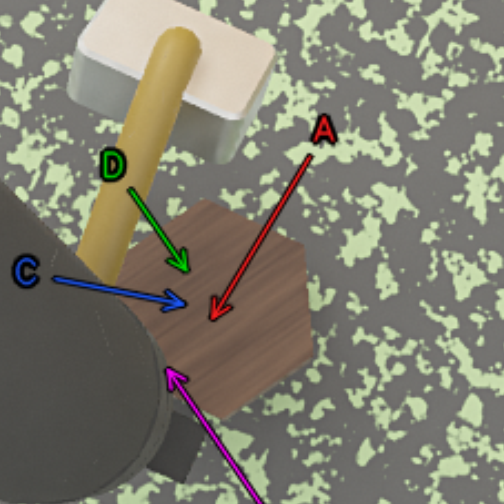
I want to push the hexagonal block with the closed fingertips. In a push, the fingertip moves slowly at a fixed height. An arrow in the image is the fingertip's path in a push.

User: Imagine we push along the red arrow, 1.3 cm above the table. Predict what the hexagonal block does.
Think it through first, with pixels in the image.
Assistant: The push goes from (310, 156) to (212, 317).
In the image, it goes mostly down.
The center of mass is at (214, 312).
The push's line passes through the center of mass.
Pushing down, through the center of mass, slides it with almost no turn.
Answer: It slides along with almost no turn.
